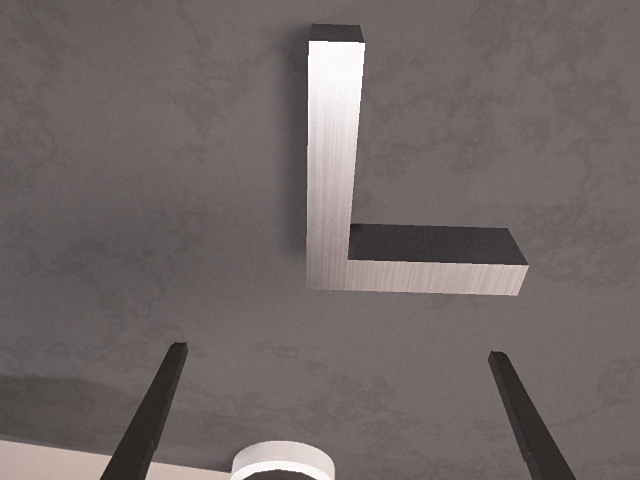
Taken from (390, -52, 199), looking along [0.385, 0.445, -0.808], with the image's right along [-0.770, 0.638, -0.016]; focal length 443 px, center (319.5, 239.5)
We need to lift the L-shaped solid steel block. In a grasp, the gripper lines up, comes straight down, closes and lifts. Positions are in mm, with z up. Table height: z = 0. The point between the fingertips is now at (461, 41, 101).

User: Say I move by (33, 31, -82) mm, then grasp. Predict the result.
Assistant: The fingers miss it, and close on air.

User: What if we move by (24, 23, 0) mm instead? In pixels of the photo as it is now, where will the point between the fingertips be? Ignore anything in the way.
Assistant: (326, 408)

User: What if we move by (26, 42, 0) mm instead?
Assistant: (353, 431)

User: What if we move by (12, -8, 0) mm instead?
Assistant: (295, 354)

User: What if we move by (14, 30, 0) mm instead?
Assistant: (357, 407)

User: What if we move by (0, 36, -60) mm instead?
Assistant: (383, 291)

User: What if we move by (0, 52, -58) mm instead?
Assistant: (401, 312)

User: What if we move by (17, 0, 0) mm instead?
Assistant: (299, 371)
